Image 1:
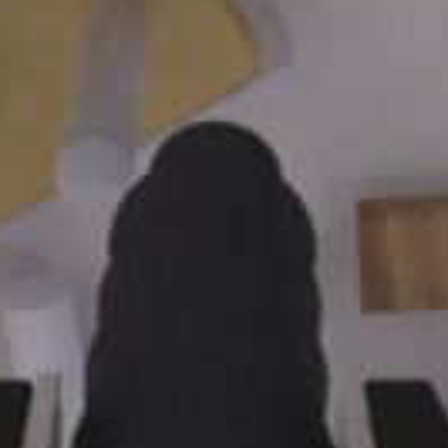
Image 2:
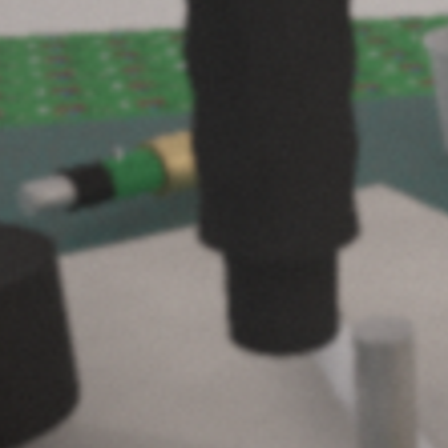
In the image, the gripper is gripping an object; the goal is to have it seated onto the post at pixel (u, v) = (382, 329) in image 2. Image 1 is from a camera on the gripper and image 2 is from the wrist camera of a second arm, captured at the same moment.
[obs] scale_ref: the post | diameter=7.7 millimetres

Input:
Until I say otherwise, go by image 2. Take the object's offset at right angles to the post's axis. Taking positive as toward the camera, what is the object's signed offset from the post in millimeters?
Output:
+0.8 mm
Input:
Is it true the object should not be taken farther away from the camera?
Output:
No
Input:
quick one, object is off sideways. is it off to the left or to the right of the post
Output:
to the left
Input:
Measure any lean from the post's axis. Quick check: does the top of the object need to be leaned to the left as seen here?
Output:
Yes.
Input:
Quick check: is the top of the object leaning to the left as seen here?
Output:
No.
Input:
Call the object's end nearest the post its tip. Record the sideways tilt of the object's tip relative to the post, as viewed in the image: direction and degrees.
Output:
Left, 2°
